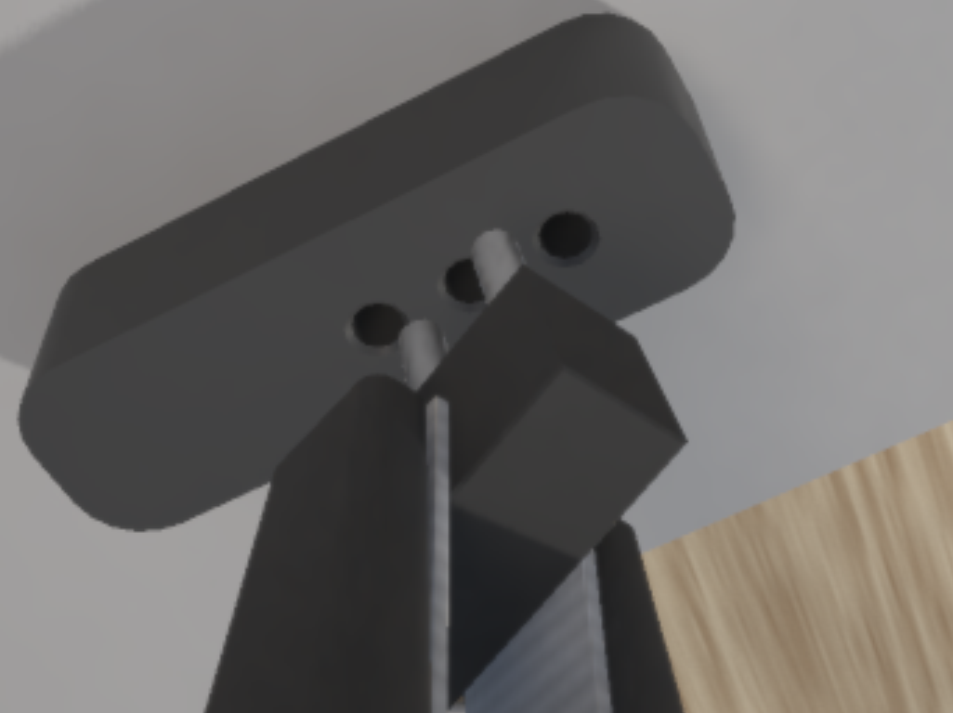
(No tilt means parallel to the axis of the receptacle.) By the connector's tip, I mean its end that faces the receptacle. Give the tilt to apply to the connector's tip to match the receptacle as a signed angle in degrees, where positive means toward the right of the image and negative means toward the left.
+6.7°
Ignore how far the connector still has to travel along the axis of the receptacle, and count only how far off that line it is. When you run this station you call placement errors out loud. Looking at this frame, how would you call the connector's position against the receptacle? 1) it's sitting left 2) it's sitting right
1
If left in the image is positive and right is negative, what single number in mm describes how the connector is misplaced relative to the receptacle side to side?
+5.4 mm
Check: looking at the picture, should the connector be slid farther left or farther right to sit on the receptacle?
Farther right
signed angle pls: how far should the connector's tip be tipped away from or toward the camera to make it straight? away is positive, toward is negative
-4.8°
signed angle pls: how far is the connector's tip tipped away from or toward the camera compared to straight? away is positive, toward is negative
+4.8°
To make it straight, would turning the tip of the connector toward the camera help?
Yes
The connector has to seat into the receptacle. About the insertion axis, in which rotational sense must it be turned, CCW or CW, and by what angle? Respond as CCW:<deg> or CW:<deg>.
CW:22.7
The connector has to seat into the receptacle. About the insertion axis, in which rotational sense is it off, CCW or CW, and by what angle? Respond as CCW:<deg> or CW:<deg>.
CCW:22.7
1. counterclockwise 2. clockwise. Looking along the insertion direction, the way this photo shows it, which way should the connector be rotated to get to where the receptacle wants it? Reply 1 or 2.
2
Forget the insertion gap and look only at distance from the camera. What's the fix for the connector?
Move it away from the camera.
